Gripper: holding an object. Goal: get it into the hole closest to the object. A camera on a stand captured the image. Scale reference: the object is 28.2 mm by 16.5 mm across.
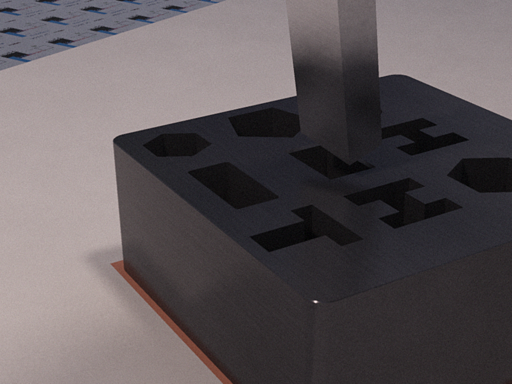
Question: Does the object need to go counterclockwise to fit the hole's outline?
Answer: No

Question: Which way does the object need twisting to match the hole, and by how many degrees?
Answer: Clockwise, 6°

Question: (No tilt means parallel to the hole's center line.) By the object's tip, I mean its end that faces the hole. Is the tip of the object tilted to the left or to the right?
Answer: The tip is tilted to the right.

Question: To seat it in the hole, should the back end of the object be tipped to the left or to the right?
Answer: right

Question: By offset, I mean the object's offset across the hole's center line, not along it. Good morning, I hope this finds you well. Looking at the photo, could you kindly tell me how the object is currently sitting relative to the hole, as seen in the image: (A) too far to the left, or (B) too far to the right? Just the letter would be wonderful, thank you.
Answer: B

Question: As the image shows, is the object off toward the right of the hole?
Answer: Yes

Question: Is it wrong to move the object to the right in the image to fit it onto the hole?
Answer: Yes

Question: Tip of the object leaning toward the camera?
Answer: No

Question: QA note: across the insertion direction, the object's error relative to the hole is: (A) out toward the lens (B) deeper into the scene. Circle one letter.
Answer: A
